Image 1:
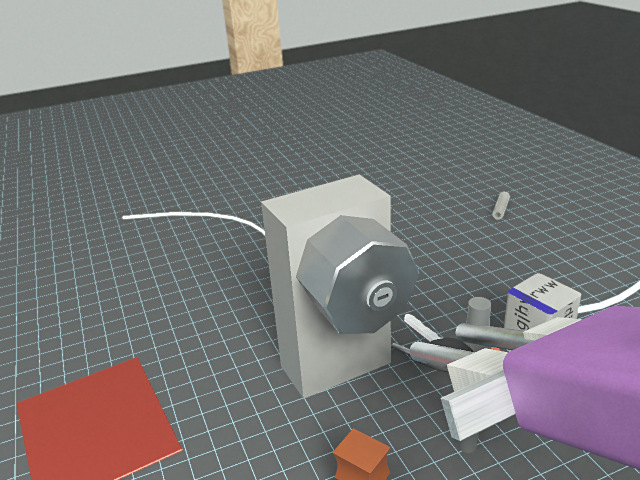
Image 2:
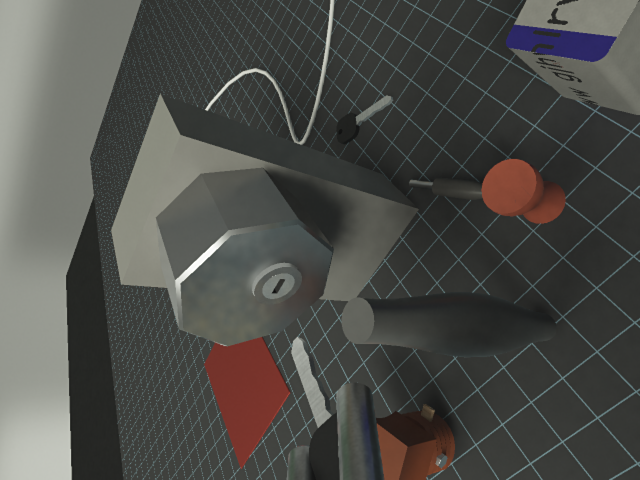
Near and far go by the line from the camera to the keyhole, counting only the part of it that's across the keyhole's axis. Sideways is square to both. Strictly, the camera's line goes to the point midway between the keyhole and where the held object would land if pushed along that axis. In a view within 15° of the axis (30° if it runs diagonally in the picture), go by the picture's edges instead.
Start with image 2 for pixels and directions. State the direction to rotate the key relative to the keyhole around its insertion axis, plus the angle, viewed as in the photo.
counterclockwise, 12.1°
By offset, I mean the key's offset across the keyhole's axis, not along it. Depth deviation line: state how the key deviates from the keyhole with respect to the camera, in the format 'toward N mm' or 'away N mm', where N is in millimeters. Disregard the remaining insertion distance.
toward 1.9 mm
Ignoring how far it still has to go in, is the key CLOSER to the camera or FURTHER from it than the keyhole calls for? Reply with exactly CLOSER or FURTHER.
CLOSER
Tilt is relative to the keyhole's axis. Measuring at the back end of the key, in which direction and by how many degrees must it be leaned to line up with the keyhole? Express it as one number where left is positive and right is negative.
-5.5°
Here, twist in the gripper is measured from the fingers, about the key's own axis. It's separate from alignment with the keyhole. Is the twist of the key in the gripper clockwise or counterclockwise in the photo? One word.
clockwise
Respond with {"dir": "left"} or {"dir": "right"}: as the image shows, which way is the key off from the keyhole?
{"dir": "left"}
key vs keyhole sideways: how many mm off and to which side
2.9 mm, left
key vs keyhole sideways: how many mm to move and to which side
2.9 mm, right
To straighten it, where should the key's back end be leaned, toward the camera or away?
It should be leaned away from the camera.
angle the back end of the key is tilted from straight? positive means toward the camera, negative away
+4.5°
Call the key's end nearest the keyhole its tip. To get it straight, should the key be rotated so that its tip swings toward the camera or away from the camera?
Toward the camera
